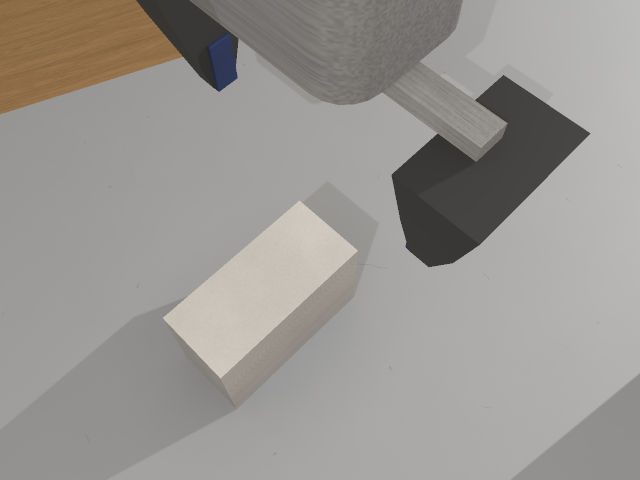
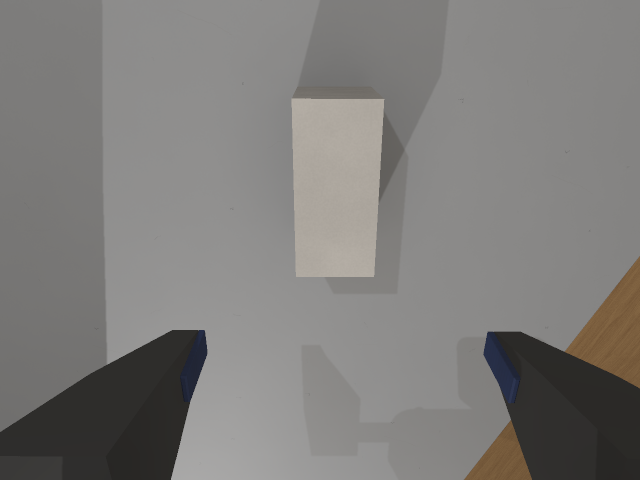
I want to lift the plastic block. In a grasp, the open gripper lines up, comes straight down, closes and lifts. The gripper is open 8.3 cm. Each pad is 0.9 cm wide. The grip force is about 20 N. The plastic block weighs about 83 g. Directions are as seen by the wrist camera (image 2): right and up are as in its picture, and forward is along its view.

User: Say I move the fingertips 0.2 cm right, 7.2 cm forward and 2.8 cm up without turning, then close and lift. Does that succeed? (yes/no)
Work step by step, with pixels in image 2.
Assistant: Open fingertips: (251, 244) and (432, 245)
Their height above the table: 1.4 cm
Way in: clear.
The fingers overlap it by 3.0 cm from their tips.
Width at the pads: 3.1 cm
Once gripped, the pads press on it head-on.
Weight: about 83 g
Center of mass: (334, 178), 3.3 cm horizontally from the middle of where it's gripped
The pads can hold that.
Answer: yes

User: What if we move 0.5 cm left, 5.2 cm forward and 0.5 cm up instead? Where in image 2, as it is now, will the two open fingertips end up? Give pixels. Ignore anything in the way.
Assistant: (226, 300) and (426, 301)

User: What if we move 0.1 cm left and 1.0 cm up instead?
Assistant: (203, 306) and (481, 307)

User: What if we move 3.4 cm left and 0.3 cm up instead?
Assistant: (92, 330) and (370, 331)

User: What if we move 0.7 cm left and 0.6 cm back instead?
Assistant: (176, 346) and (468, 347)

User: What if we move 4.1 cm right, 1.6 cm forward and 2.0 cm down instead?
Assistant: (342, 392) and (591, 393)

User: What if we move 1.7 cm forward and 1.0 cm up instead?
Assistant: (219, 300) and (466, 301)

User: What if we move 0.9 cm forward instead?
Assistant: (213, 334) and (474, 336)
